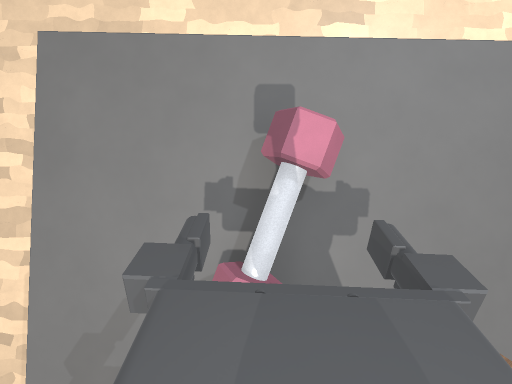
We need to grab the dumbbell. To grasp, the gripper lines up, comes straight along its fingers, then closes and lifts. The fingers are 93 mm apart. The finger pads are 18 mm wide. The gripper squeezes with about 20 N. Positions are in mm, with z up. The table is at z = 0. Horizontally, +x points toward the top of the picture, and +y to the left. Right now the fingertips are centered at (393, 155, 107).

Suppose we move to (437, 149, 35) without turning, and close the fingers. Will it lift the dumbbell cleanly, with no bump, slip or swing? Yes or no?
No
